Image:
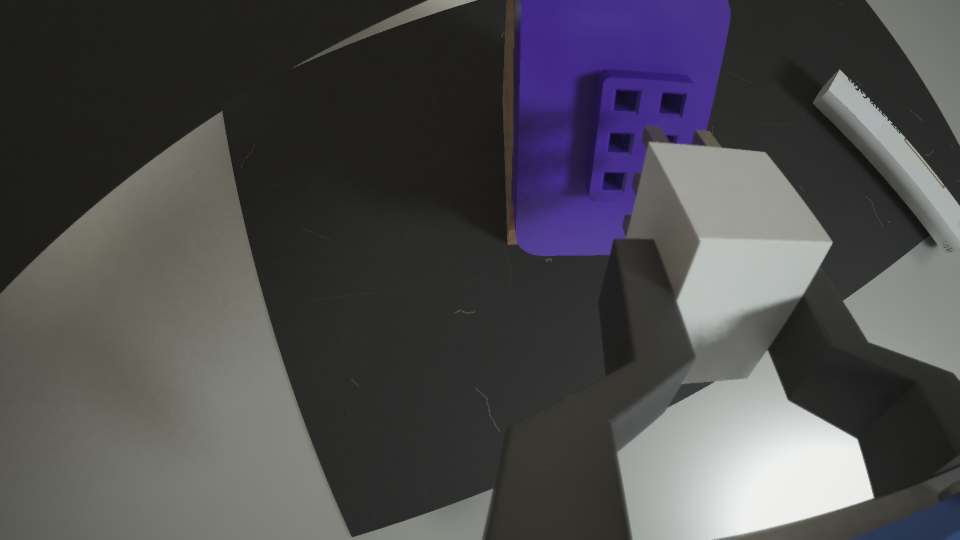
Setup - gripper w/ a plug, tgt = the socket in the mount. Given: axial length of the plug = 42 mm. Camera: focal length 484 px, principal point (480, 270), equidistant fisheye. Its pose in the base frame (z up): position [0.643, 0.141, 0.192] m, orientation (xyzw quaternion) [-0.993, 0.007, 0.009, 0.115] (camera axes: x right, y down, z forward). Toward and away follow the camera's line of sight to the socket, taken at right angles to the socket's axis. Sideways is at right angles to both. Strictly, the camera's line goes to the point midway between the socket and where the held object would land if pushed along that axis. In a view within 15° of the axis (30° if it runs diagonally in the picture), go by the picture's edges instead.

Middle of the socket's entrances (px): (642, 145)
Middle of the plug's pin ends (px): (664, 180)
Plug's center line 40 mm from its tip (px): (726, 313)
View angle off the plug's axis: 39 degrees
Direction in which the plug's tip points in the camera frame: [0.00, -0.70, 0.72]
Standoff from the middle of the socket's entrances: 1.72 cm
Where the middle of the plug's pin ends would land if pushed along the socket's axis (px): (644, 143)
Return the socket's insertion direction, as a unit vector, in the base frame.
[0.00, 0.84, -0.54]
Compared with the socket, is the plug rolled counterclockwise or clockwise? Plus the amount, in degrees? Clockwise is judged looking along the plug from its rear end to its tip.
Clockwise, 1 degree
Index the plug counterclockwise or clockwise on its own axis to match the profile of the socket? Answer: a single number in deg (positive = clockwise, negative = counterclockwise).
-1
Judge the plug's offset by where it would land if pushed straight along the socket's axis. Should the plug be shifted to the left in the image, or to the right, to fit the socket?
It should be shifted to the left.
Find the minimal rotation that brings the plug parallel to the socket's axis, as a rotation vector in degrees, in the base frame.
[0, 0, 0]
